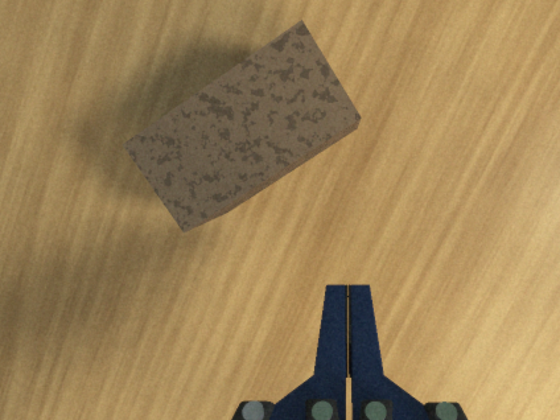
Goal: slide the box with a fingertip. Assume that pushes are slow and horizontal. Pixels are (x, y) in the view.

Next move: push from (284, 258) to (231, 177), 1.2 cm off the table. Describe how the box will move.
It slides, and turns clockwise by about 25° (seen from above).
